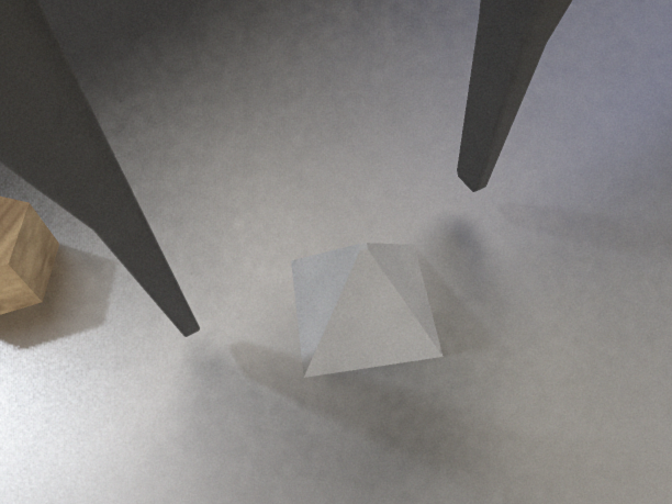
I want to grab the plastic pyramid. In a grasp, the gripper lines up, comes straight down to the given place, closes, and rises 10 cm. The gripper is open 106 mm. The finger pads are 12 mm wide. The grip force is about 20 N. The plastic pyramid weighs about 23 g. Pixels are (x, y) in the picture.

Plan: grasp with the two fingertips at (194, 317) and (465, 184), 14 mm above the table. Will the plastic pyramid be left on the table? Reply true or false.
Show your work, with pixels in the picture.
Way in: clear.
The fingers overlap it by 9 mm from their tips.
They meet a corner or a slope.
That's too steep for friction to hold.
Answer: true
